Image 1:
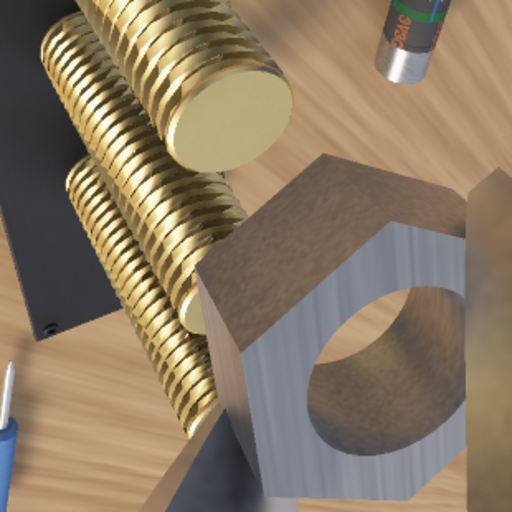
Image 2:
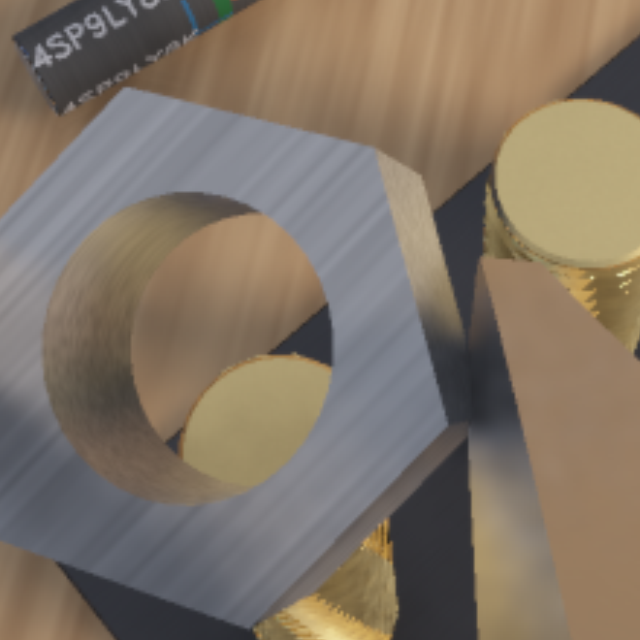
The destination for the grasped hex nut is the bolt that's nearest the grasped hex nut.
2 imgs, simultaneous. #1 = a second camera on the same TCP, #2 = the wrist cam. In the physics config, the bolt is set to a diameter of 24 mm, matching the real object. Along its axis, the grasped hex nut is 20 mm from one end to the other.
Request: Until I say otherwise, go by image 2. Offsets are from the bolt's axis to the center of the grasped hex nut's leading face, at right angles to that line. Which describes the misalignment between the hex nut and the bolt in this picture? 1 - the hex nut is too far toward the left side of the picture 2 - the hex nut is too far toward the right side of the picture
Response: 2
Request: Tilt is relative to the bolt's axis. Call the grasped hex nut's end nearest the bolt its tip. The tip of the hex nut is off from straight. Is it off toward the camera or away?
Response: away
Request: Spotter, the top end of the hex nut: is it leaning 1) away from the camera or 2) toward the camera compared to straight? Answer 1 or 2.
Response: 2
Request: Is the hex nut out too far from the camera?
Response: No
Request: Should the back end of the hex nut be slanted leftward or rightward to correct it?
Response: It should be slanted rightward.
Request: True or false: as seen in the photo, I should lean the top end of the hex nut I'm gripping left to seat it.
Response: False
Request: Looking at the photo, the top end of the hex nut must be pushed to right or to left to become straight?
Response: right
